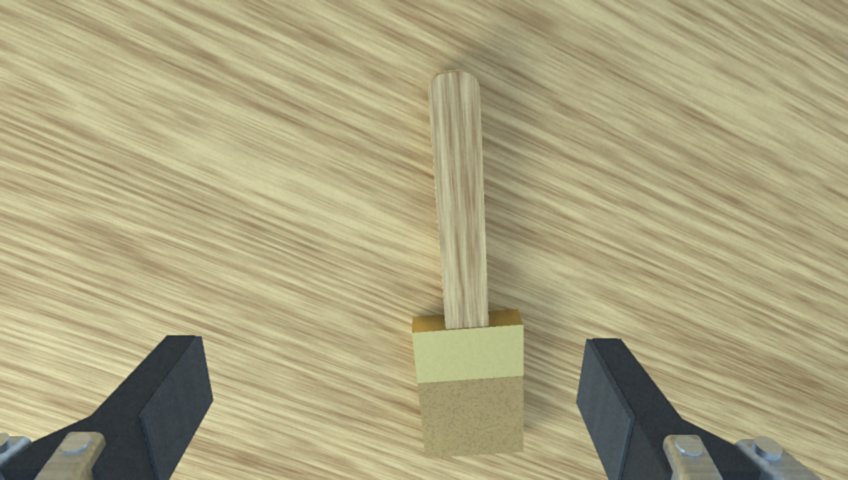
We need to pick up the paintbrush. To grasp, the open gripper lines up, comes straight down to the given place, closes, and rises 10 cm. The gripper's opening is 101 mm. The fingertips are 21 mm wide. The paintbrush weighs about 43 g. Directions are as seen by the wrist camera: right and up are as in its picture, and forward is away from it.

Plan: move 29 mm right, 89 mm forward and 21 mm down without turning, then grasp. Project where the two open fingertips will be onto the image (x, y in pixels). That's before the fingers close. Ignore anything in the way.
(358, 364) and (583, 366)

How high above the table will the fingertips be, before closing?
7 mm

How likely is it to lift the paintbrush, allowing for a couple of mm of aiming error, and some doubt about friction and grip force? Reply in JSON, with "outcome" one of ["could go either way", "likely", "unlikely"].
{"outcome": "likely"}

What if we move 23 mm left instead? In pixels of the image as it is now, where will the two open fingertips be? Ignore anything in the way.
(123, 368) and (495, 371)

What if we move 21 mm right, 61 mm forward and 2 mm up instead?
(329, 323) and (585, 325)
